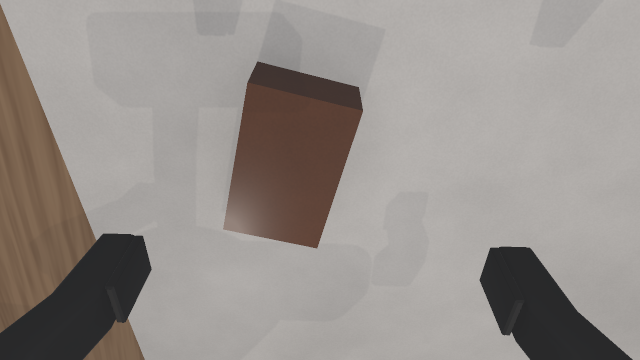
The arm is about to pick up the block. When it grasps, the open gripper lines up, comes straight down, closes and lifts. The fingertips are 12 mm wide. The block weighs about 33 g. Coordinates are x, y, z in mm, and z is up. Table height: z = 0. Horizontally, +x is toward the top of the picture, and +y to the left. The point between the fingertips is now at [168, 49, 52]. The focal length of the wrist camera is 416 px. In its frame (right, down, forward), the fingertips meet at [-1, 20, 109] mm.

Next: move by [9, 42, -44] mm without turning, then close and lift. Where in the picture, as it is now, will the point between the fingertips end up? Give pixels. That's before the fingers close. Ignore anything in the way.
[197, 147]

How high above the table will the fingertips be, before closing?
8 mm

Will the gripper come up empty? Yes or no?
Yes
